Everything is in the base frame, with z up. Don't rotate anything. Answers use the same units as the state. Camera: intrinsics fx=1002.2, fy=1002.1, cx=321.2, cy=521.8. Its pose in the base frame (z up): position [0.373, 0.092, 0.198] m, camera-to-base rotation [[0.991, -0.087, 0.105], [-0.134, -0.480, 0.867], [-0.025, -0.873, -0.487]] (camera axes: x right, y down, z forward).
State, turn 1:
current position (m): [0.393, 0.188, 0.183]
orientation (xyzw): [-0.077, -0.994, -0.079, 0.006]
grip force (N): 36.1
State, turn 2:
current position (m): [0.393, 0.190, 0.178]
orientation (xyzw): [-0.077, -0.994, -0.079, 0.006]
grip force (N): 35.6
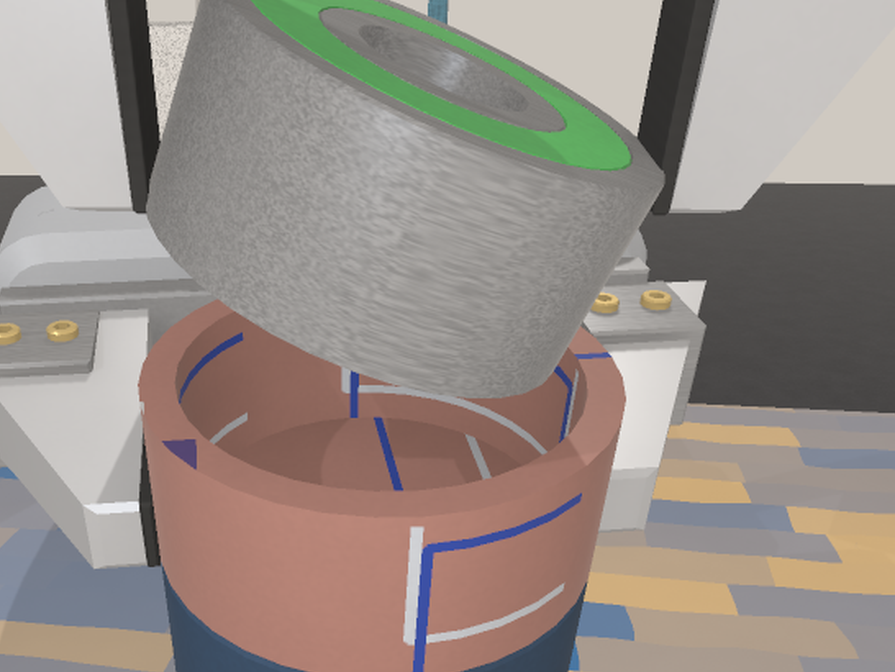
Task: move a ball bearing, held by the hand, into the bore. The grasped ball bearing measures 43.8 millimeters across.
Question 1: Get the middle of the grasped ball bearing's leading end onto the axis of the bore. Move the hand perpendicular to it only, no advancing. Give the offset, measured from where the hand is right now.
[0.003, 0.001, 0.000]
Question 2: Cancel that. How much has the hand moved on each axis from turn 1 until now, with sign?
[0.000, 0.002, -0.005]
